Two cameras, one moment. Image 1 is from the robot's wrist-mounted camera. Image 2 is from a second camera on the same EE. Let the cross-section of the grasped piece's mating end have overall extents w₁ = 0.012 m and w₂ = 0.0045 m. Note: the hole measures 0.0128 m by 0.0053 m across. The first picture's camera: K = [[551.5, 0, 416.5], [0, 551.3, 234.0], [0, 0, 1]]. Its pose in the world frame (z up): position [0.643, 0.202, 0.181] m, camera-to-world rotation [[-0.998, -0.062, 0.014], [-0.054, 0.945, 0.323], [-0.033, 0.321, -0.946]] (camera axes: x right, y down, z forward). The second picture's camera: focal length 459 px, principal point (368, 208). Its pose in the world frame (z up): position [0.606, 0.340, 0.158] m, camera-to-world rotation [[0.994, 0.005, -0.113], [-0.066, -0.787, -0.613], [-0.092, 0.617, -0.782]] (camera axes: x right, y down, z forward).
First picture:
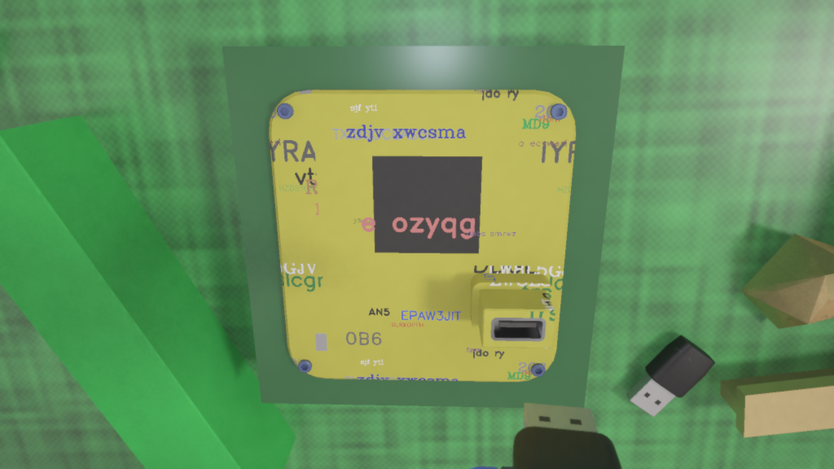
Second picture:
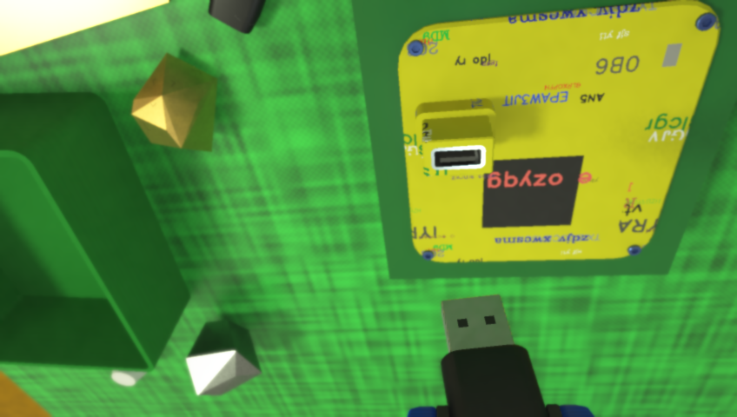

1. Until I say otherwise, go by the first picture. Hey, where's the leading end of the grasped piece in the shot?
(556, 416)
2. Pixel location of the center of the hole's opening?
(518, 329)
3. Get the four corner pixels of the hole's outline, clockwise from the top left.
(494, 320), (543, 320), (541, 338), (493, 337)
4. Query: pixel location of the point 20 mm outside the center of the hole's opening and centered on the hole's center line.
(530, 371)
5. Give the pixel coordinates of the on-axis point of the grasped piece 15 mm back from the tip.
(564, 463)
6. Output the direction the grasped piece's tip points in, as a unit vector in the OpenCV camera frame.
[0.16, -0.17, 0.97]
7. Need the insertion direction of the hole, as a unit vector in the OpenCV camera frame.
[0.03, -0.32, 0.95]
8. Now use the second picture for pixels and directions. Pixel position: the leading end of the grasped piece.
(469, 302)
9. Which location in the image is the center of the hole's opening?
(457, 158)
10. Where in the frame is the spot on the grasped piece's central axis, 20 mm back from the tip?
(493, 400)
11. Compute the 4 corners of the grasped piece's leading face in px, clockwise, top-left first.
(440, 300), (500, 293), (498, 305), (440, 311)
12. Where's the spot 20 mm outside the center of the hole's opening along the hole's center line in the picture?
(462, 202)
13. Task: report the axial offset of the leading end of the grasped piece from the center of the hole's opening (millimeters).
45.5 mm
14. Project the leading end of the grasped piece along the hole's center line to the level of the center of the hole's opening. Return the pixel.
(456, 178)
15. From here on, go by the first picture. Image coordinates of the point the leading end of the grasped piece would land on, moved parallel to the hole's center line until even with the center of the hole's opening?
(520, 306)
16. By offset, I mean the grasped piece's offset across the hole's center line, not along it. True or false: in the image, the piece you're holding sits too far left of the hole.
False
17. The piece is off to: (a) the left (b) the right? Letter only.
b
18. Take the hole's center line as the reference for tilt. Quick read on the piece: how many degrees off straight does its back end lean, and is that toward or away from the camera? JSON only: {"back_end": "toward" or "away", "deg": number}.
{"back_end": "toward", "deg": 10}
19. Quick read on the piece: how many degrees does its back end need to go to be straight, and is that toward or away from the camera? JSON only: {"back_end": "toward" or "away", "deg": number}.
{"back_end": "away", "deg": 10}
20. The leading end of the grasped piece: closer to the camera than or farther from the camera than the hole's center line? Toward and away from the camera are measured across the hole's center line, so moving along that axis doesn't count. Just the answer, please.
Closer
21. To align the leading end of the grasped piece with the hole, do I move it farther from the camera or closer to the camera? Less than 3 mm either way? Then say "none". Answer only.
Farther
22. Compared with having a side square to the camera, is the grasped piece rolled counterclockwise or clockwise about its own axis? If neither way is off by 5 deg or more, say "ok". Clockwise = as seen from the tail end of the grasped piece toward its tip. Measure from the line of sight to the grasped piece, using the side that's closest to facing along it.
Clockwise
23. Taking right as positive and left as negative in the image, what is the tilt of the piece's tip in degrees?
4°
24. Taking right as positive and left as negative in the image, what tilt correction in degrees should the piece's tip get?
-4°
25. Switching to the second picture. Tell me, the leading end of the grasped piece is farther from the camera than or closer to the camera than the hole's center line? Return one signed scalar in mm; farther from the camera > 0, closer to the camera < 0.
6.6
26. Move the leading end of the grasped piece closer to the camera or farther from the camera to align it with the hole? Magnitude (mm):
Closer, 6.6 mm
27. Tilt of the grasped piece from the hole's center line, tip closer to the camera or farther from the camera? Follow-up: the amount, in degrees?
Closer, 9 deg
